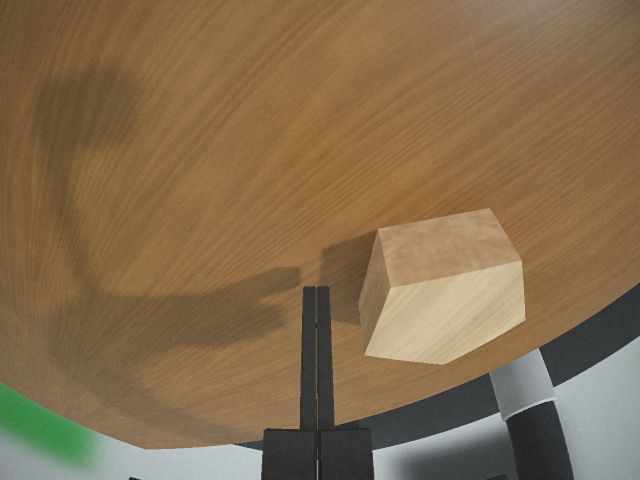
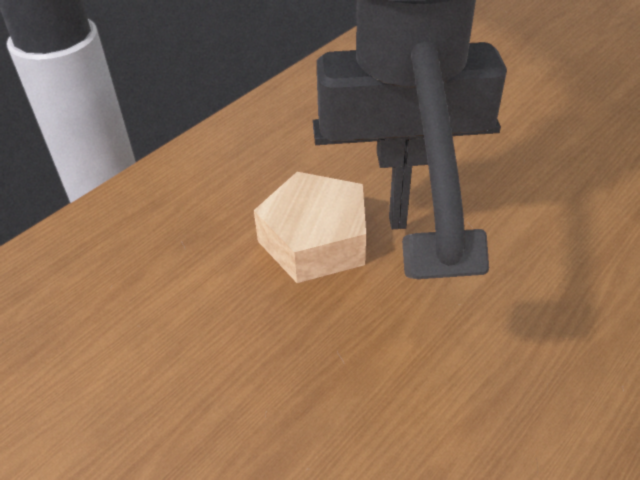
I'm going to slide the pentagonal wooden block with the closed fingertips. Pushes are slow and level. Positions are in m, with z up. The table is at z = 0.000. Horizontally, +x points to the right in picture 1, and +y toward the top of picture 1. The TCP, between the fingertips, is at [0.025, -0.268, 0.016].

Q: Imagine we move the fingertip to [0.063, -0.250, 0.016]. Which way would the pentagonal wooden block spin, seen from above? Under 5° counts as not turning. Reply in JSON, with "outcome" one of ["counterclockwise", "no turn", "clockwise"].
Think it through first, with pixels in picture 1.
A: The push goes from [316, 294] to [411, 263].
In picture 1, it goes mostly right.
The center of mass is at [443, 296].
The push's line passes above the center of mass.
Pushing right, above the center of mass, turns it clockwise.
Answer: {"outcome": "clockwise"}

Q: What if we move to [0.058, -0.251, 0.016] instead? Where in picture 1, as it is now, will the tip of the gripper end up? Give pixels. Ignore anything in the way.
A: [397, 265]

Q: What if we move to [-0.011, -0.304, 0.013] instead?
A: [251, 329]
